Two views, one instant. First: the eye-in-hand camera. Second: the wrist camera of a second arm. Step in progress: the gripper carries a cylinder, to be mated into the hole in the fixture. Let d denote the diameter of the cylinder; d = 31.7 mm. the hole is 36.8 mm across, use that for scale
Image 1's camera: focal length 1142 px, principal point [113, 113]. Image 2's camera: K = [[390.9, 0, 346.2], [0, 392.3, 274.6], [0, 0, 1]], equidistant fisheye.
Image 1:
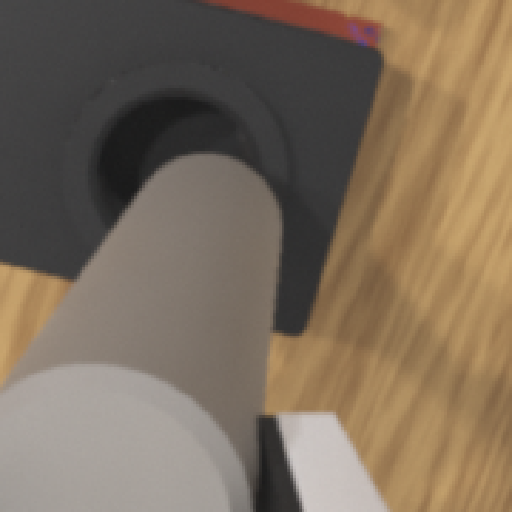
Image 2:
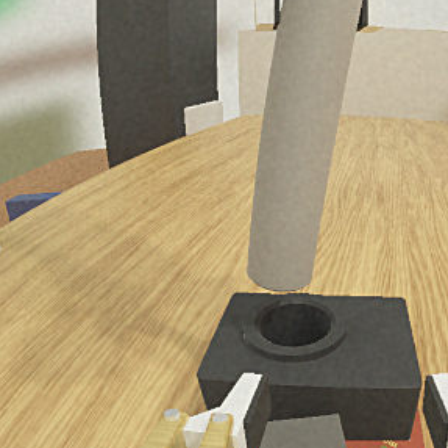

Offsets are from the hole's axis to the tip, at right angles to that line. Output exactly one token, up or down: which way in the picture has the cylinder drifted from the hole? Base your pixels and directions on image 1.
down

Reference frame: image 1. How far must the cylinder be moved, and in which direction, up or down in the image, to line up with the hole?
7 mm up
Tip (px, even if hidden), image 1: [207, 224]
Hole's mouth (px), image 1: [175, 175]
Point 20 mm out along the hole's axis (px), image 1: [180, 192]
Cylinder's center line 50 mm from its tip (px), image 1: [182, 290]
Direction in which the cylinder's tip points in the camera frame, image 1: [0.17, -0.13, 0.98]
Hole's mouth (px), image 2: [294, 320]
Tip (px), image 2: [278, 277]
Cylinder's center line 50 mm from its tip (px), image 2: [292, 176]
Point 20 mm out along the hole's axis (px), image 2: [292, 286]
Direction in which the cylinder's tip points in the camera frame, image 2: [-0.18, 0.88, 0.45]
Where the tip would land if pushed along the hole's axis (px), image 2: [281, 314]
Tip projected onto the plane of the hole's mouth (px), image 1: [200, 203]
